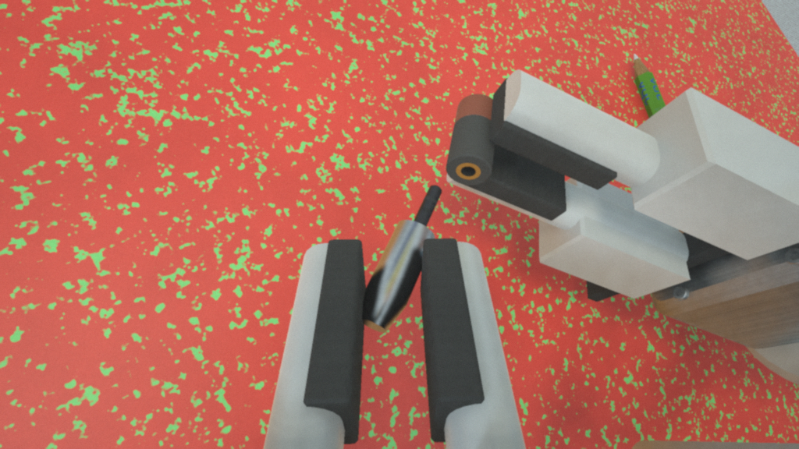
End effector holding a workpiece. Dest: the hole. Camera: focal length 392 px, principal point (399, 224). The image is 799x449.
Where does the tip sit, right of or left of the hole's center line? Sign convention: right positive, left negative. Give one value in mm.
-7.3
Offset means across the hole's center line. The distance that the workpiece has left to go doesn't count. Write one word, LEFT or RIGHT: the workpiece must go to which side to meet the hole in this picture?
RIGHT
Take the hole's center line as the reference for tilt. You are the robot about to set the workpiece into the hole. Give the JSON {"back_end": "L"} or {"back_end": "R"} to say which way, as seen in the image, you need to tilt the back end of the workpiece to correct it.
{"back_end": "R"}
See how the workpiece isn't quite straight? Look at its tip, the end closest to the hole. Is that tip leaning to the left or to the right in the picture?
Right
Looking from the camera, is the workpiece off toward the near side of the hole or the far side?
Far side
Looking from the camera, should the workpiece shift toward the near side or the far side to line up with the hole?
Near side
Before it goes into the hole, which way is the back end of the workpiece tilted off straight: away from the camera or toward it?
The back end is tilted 4° away from the camera.
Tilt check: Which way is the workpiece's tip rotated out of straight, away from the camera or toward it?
The tip is rotated 4° toward the camera.
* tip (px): (436, 188)
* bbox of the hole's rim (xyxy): [460, 166, 475, 176]
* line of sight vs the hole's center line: 48 degrees
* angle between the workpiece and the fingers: 30 degrees
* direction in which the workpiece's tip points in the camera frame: [0.39, -0.80, 0.45]
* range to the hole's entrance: 10.4 cm
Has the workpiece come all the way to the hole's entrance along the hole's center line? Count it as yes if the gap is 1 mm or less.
no
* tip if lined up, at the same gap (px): (465, 187)
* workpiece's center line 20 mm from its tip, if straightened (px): (422, 254)
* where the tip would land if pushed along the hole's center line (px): (439, 172)
